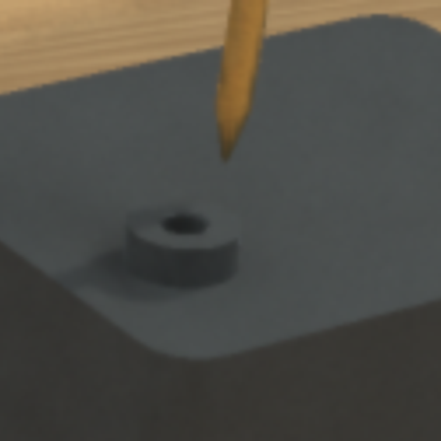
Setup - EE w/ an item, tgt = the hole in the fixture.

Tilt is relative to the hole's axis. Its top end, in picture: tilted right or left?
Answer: right
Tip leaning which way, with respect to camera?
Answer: Toward the camera.
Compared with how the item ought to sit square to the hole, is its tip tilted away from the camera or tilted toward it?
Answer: Toward it
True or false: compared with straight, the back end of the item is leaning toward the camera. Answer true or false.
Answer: false
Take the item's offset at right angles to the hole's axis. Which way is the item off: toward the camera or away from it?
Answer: Away from the camera, 6.0 mm.
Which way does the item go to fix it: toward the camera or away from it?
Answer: Toward the camera, 6.0 mm.
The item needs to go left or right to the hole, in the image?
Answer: Left
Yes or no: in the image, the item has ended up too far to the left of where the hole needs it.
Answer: No
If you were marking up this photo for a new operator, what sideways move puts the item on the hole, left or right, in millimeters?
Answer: Left, 2.7 mm
